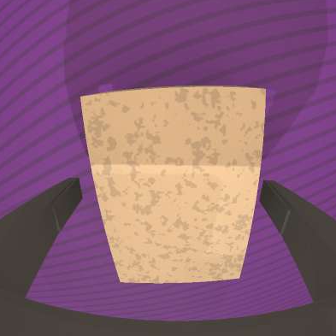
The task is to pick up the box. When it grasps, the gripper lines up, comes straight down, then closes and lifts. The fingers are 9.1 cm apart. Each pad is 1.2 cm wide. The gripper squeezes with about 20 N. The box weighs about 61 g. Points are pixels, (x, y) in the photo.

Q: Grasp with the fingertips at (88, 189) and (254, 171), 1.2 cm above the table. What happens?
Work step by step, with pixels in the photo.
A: Way in: clear.
The fingers overlap it by 2.9 cm from their tips.
Width at the pads: 6.3 cm
Once gripped, the pads press on it head-on.
Weight: about 61 g
Center of mass: (176, 186), 0.1 cm horizontally from the middle of where it's gripped
The pads can hold that.
Answer: It's held firmly, and lifts cleanly.
